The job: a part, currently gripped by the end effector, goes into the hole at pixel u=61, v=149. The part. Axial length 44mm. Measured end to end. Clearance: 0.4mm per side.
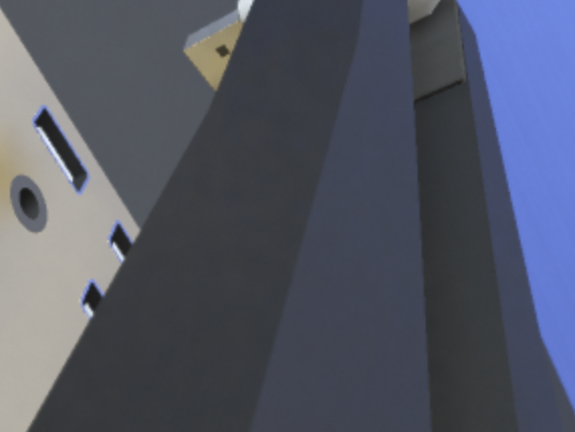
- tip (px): (206, 70)
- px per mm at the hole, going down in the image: 6.8
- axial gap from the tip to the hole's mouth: 18.8 mm
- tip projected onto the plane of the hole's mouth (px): (107, 117)
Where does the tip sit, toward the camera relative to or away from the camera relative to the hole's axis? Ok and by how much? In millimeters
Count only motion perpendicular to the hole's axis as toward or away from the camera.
18.5 mm away
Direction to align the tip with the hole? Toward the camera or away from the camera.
toward
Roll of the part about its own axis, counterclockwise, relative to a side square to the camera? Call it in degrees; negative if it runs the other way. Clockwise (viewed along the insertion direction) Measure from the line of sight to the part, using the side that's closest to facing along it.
24
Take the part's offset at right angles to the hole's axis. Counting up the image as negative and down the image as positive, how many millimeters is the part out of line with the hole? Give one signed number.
-1.5 mm
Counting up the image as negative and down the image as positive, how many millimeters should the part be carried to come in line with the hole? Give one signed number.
+1.5 mm
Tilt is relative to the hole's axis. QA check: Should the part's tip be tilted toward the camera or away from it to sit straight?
The tip should be tilted 7° toward the camera.
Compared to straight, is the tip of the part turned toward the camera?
No
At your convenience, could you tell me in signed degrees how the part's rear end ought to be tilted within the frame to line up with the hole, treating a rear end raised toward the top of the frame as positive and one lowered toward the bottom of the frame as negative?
-2°
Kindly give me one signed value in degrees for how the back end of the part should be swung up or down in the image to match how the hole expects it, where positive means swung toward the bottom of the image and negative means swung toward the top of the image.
+2°
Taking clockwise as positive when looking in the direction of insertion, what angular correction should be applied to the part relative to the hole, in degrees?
7°
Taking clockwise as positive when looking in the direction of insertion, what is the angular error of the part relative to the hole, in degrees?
-7°
